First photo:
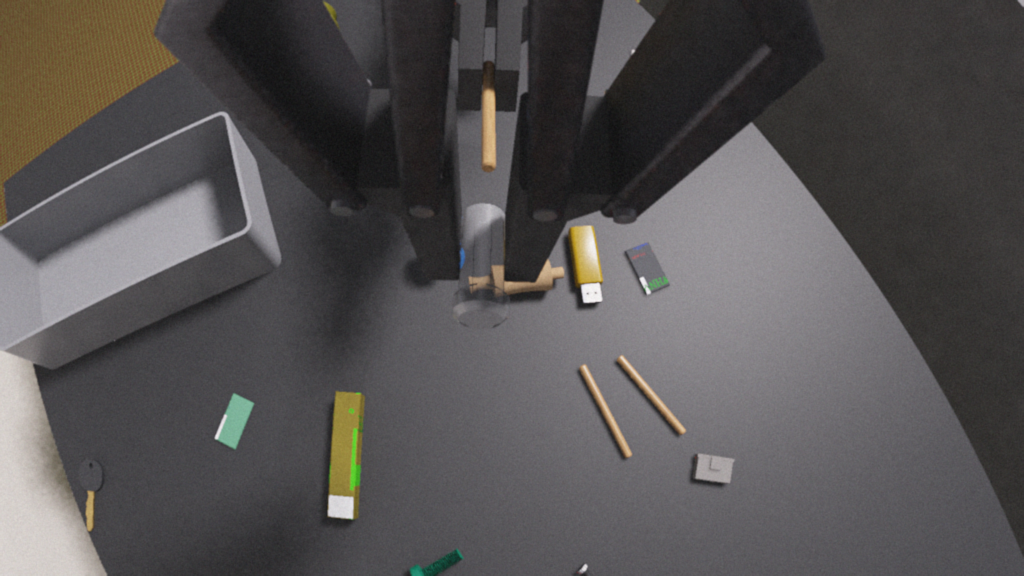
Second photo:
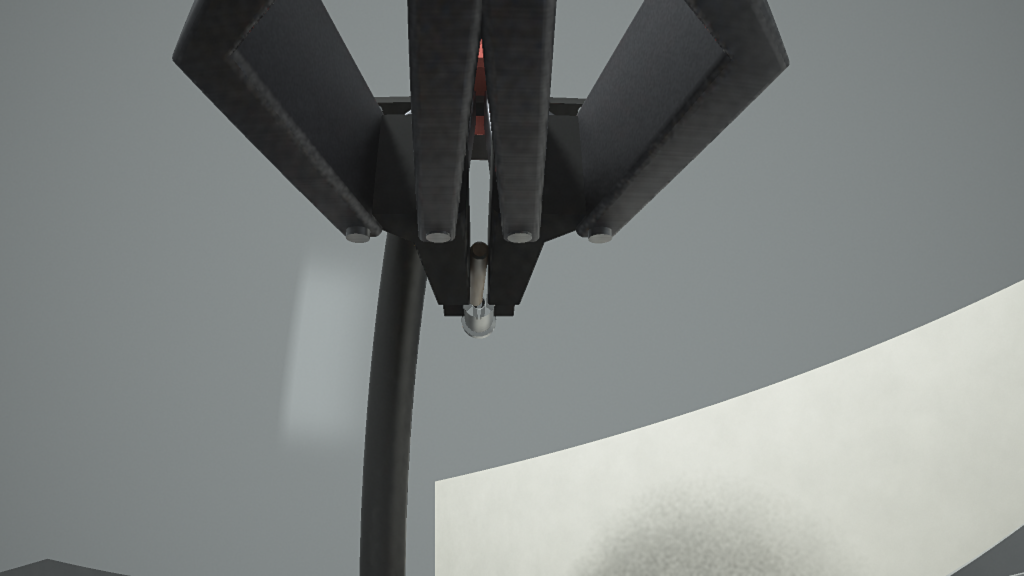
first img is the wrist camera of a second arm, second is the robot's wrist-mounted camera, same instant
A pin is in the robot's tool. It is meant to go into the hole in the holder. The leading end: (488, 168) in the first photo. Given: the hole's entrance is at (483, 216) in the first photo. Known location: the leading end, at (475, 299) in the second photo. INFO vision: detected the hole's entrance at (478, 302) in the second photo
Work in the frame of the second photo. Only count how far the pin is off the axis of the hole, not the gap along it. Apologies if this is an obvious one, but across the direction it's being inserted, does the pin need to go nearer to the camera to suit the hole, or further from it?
further
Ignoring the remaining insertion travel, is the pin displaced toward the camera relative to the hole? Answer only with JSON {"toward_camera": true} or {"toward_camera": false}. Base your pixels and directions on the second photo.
{"toward_camera": true}
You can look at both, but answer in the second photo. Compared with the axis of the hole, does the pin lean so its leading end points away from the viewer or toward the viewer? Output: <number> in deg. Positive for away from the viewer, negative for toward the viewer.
+5
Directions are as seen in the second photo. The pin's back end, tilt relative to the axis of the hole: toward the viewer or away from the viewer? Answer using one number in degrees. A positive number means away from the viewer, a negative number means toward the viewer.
-5
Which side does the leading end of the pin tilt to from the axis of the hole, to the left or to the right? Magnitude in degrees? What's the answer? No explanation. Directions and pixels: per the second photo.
Left, 1°
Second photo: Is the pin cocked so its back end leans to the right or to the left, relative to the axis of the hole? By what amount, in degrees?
Right, 1°
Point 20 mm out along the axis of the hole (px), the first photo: (485, 166)
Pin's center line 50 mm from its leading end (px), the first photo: (488, 82)
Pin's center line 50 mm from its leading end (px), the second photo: (478, 263)
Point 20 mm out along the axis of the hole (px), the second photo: (478, 287)
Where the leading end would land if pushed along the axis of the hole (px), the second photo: (475, 317)
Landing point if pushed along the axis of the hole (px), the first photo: (486, 228)
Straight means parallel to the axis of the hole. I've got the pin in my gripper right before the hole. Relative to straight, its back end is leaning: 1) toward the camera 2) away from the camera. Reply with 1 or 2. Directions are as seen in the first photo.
2
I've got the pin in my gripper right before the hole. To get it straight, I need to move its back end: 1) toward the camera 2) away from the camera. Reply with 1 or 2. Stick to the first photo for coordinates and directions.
1
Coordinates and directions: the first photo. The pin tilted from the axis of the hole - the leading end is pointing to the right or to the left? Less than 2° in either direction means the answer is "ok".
ok
